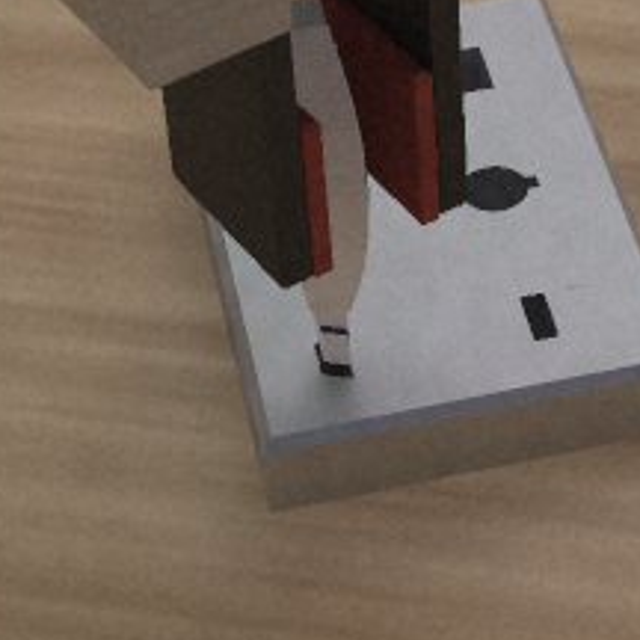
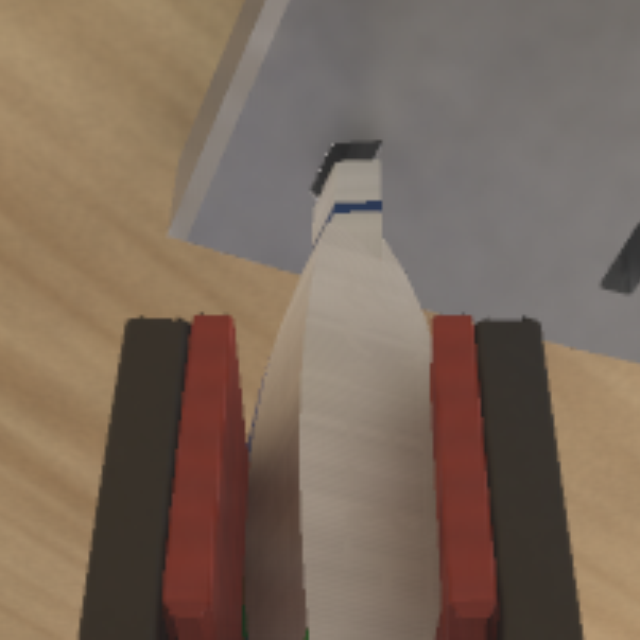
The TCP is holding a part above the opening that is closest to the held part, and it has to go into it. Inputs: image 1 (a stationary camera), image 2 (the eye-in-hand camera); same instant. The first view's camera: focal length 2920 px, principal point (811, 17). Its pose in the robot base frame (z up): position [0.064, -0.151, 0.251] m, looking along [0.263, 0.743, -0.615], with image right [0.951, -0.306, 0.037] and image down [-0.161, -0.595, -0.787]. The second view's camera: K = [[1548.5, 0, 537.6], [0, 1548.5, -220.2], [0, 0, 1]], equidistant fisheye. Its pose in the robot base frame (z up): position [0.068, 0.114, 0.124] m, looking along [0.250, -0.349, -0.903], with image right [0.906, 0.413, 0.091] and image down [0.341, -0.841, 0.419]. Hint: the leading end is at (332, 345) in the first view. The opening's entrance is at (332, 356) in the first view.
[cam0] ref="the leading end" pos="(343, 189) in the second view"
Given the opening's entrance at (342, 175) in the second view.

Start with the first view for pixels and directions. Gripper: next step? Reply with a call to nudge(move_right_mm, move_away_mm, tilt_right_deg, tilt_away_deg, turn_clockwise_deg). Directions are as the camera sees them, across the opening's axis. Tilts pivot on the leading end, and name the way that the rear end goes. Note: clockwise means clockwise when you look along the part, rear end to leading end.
nudge(-0.1, 0.0, 0, 0, 0)
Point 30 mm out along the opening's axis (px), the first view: (311, 121)
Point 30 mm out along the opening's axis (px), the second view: (338, 561)
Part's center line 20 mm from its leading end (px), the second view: (341, 431)
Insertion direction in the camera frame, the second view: [-0.09, -0.42, 0.90]
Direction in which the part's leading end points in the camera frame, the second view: [-0.09, -0.42, 0.90]
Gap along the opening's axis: 1.4 mm
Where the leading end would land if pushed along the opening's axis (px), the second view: (343, 175)
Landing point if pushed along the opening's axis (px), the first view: (333, 356)
